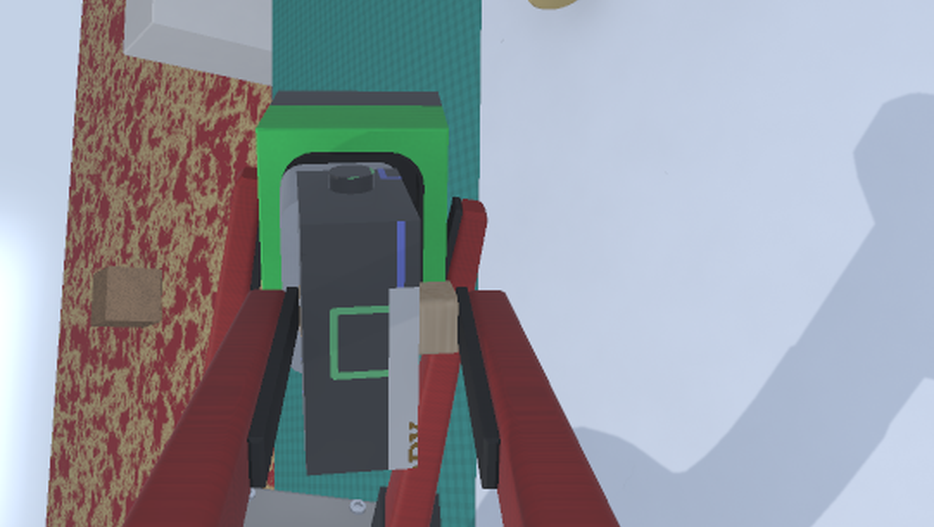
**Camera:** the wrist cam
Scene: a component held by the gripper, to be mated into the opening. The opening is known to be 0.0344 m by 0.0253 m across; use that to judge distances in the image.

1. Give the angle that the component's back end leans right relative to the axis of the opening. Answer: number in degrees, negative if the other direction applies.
7

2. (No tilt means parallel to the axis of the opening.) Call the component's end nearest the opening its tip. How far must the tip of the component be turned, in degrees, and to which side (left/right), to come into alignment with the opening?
7 degrees, right

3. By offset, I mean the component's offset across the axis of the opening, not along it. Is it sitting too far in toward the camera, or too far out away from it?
Too far in toward the camera

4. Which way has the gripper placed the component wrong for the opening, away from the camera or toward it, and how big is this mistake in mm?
Toward the camera, 0.8 mm.

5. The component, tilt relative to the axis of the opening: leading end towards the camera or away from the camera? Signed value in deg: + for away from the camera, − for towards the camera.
1

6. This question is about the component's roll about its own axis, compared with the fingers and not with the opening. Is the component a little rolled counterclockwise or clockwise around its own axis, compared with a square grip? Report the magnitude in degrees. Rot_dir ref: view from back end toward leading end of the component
0°

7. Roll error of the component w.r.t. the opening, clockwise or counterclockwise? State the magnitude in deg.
0°
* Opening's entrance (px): (353, 242)
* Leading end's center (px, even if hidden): (340, 239)
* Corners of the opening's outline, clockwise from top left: (284, 156), (420, 156), (417, 323), (289, 323)
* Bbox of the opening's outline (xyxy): [284, 156, 420, 323]
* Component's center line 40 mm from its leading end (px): (358, 338)
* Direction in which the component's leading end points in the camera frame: [-0.12, -0.26, 0.96]
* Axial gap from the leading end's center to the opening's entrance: 1.5 mm
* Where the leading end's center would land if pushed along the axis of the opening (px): (340, 237)
